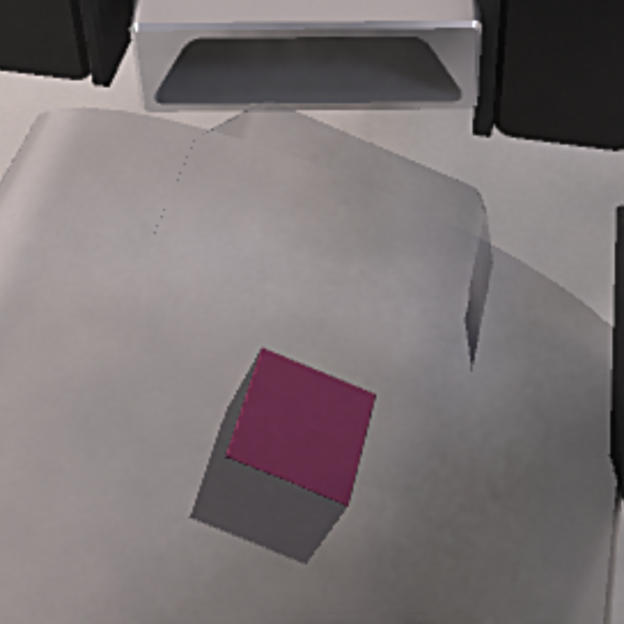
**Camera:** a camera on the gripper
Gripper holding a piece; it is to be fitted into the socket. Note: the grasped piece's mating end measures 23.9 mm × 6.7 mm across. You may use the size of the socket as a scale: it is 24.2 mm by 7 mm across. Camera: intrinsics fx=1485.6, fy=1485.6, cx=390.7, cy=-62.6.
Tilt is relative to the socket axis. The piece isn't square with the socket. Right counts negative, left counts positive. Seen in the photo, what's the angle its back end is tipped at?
13°
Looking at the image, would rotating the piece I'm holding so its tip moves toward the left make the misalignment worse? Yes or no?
No
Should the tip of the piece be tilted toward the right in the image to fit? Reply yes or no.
no
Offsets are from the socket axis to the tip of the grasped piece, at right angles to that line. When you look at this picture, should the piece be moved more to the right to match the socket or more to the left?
left
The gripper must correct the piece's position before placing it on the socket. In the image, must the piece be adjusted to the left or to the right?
To the left
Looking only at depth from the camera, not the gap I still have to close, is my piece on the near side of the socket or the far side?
It's on the far side.
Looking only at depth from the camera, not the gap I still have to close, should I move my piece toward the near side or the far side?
Toward the near side.
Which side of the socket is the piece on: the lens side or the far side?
the far side
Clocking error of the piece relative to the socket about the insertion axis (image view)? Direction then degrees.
CW 21 deg
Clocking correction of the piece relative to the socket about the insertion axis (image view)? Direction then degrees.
CCW 21 deg
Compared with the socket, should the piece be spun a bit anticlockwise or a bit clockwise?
anticlockwise
